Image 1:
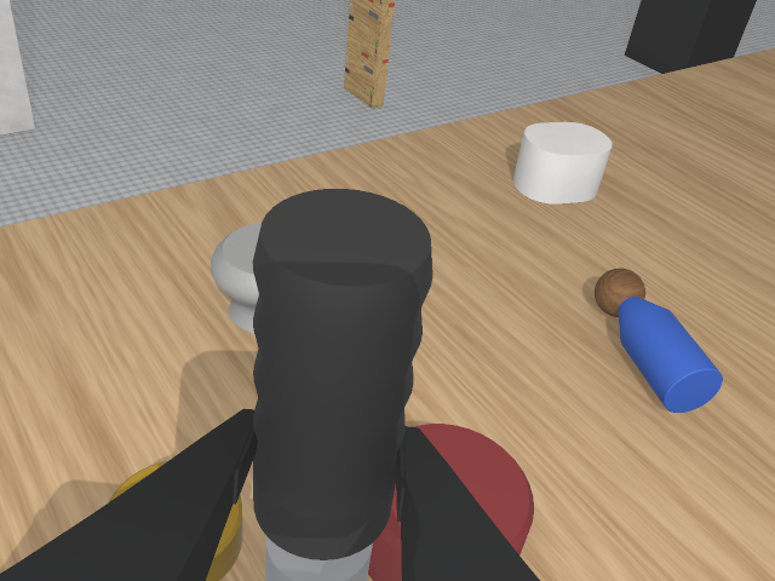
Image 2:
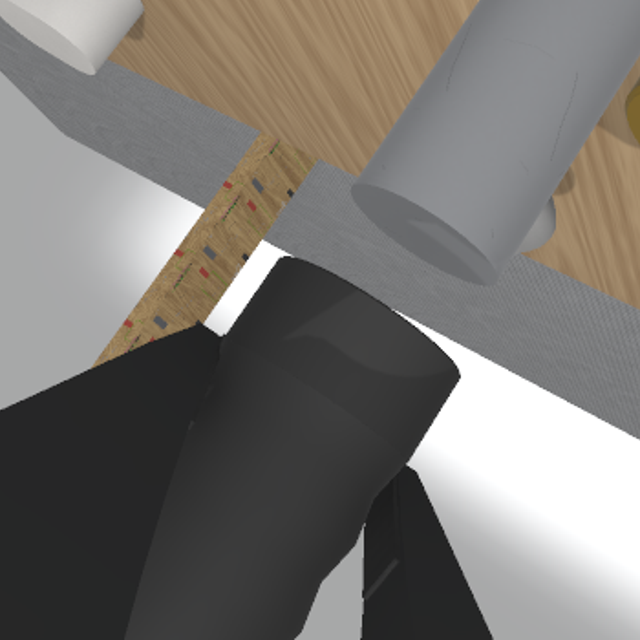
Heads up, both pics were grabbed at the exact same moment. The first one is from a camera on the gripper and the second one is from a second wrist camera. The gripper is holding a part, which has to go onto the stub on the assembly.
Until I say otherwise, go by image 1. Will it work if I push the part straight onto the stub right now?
Yes. It's lined up and straight, so guide it straight on.
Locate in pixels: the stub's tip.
(319, 536)
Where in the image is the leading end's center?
(323, 499)
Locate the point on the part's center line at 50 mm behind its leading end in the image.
(340, 299)
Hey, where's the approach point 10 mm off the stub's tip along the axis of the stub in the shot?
(322, 506)
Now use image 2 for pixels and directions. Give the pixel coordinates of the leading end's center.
(369, 317)
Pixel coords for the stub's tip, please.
(423, 235)
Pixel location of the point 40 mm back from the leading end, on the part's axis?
(178, 608)
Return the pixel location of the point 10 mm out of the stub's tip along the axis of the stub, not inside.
(379, 301)
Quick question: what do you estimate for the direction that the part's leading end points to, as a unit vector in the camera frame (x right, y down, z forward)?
[0.54, -0.80, 0.25]
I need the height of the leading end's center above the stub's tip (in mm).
12.4 mm
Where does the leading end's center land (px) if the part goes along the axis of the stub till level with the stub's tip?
(423, 235)
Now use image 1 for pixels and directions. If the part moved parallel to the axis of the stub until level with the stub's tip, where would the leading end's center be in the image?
(319, 536)
